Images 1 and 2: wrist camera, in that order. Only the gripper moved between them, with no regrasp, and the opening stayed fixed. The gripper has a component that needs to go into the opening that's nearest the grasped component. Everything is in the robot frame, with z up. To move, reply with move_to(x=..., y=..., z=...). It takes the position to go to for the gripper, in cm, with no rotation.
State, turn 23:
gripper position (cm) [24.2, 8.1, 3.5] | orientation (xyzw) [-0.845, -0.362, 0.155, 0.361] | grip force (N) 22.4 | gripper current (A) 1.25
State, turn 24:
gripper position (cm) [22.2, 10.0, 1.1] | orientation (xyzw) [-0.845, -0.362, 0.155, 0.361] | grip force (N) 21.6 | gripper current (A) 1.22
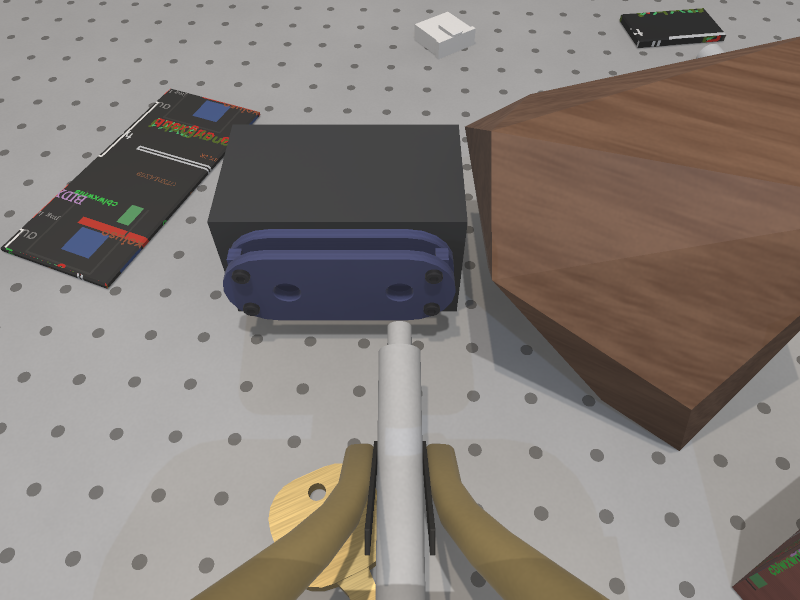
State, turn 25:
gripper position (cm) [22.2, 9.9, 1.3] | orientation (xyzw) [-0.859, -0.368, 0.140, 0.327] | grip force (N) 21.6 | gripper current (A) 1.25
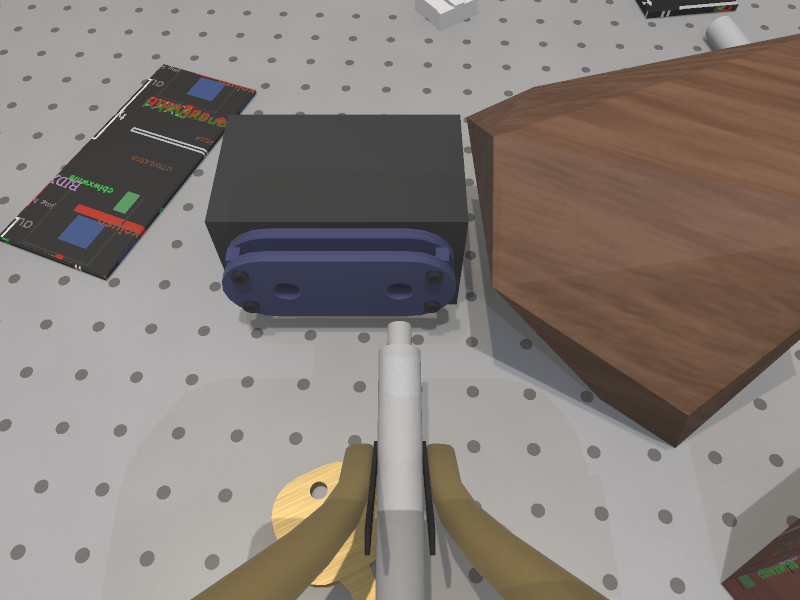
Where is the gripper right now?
[22.2, 9.9, 1.3]
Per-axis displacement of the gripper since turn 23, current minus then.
[-2.0, 1.8, -2.2]
